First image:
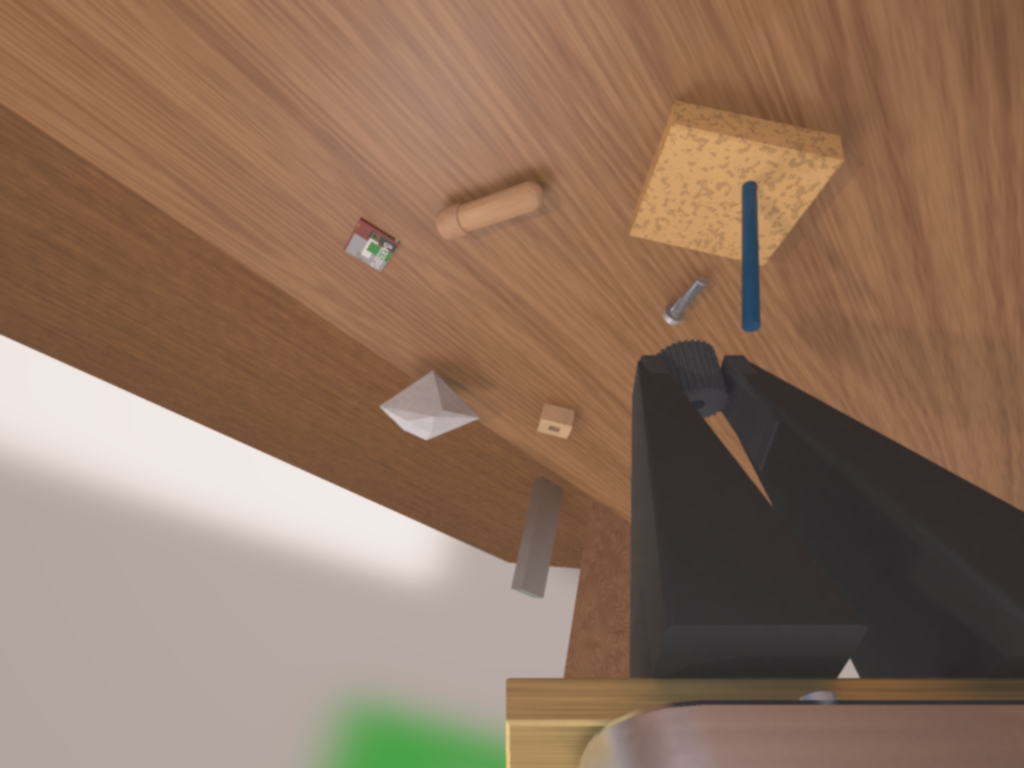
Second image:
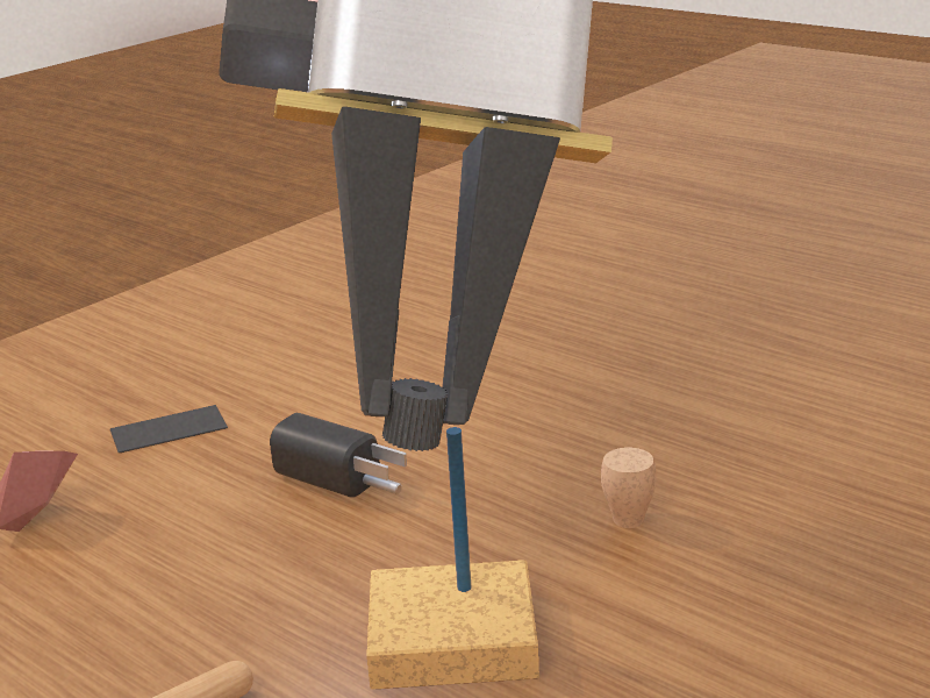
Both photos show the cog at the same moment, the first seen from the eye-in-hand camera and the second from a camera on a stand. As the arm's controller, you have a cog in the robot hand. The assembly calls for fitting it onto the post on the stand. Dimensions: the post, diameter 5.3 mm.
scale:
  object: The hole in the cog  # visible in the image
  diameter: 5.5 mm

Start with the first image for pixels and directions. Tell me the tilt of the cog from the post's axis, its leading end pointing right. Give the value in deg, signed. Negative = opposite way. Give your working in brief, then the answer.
Leading end at x=683, y=358
10 mm back along its center line: x=690, y=383
If it were straight, that would be at x=681, y=384
The difference has a component of 8.3 px right
At about 3.36 px/mm, that's 8.3 / 3.36 = 2.5 mm
Its tail end leans asin(2.5 / 10) = 14° that way, so its leading end points left
Answer: -14
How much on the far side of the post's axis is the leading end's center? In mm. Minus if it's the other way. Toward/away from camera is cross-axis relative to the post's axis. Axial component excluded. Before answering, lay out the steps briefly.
The first image: leading end at x=683, y=358, post at x=751, y=326
The second image: leading end at x=410, y=439, post at x=453, y=430
Let g be the gap along the axis, d the offset away from the first image's camera, and s the offset to the right in the first image
s ≈ -19.3 mm
In the first image it looks 9.1 mm out along the axis: 0.78 g + 0.62 d + 0.05 s = 9.1
In the second image it looks -1.9 mm out along the axis: 0.88 g - 0.44 d + 0.19 s = -1.9
Solving: g = 6.2 mm, d = 8.4 mm
Answer: 8.4
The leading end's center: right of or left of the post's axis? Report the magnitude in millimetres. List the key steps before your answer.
Leading end at x=683, y=358, post at x=751, y=326
Gap along the axis ≈ 6.2 mm
Pushed straight on, it lands at x=684, y=343
Its miss has a component of 65.7 px left
Scale that way ≈ 3.41 px/mm
Offset = 65.7 / 3.41 = 19.3 mm
Answer: 19.3 mm left
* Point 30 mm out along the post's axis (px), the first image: x=752, y=412
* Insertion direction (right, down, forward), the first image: [0.23, -0.84, 0.48]
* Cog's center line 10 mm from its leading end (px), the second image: x=415, y=411
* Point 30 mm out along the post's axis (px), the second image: x=448, y=352
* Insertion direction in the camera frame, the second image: [0.06, 0.90, 0.43]
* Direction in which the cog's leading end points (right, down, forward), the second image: [-0.16, 0.94, 0.31]
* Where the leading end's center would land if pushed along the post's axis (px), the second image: x=412, y=455
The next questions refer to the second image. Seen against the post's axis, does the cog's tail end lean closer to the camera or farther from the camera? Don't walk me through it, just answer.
Farther
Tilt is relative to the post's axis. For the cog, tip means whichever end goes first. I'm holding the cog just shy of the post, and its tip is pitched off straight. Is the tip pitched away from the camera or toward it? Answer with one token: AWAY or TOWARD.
TOWARD
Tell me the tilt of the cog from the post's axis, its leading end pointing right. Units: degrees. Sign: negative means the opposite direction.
-13
